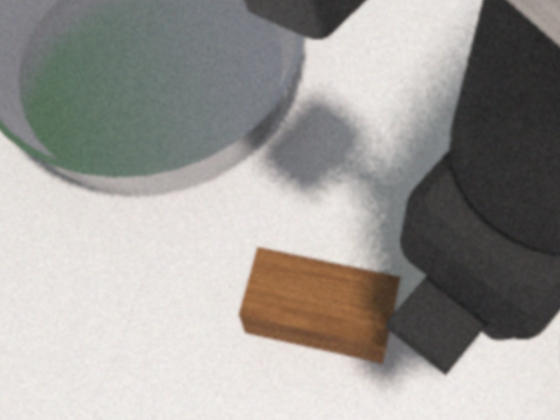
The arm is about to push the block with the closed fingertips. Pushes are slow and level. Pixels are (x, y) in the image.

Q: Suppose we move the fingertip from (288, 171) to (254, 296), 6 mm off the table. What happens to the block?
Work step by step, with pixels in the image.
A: In the image, it goes mostly down.
The center of mass is at (320, 305). Projected to the push's height, it's at (321, 311).
The push's line passes left of the center of mass.
Pushing down, left of the center of mass, turns it counterclockwise.
Answer: It slides, and turns counterclockwise by about 40° (seen from above).
